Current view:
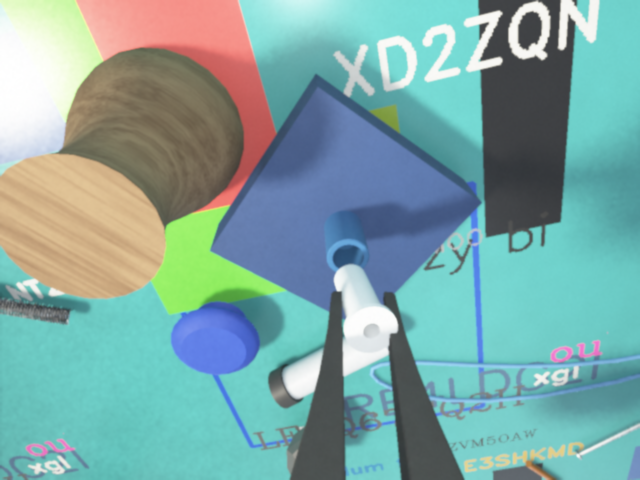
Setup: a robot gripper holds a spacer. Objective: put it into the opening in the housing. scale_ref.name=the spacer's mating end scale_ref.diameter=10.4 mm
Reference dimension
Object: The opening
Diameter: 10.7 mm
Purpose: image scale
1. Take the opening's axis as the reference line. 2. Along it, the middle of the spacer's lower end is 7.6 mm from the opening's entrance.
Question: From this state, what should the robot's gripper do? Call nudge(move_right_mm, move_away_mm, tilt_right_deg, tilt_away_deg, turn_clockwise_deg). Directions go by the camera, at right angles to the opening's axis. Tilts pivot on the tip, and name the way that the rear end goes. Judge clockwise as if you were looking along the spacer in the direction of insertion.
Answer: nudge(0.5, -3.1, -6, 10, 0)
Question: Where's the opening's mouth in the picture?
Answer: (348, 257)
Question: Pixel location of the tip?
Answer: (350, 279)
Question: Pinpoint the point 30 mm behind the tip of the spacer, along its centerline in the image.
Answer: (370, 329)
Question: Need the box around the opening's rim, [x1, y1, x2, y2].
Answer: [332, 244, 363, 270]
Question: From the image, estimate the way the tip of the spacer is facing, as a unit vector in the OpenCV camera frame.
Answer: [-0.12, -0.36, 0.93]
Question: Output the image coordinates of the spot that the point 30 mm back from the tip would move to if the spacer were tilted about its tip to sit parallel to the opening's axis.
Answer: (360, 346)
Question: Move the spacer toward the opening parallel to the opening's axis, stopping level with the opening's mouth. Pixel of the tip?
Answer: (347, 265)
